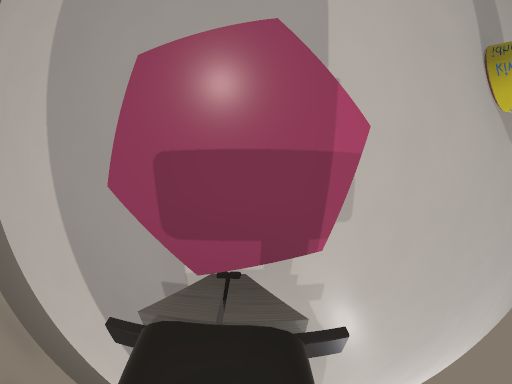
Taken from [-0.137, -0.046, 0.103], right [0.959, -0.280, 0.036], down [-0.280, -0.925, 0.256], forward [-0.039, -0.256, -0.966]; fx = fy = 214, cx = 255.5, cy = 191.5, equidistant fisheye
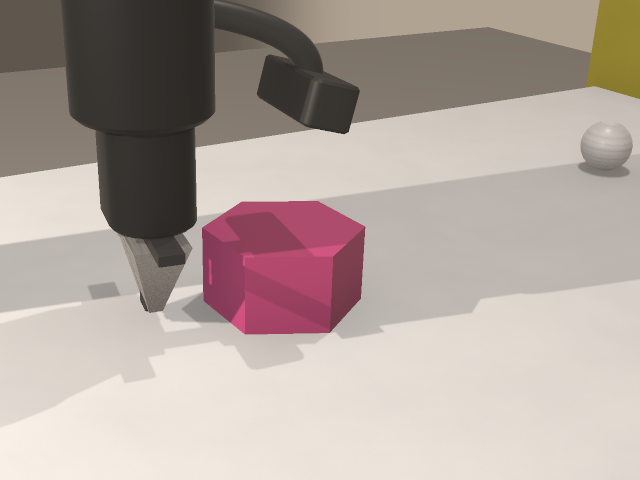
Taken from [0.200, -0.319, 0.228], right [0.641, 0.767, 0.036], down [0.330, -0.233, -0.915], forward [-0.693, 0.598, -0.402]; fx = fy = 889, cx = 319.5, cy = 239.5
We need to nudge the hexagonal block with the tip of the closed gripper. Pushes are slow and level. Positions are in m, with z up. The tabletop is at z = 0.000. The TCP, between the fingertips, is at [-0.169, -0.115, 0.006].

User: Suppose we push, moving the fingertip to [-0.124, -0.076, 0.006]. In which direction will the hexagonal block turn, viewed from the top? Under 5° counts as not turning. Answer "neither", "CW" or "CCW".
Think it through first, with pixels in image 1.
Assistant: The push goes from [229, 278] to [292, 191].
In image 1, it goes mostly up.
The center of mass is at [235, 147].
The push's line passes right of the center of mass.
Pushing up, right of the center of mass, turns it counterclockwise.
Answer: CCW
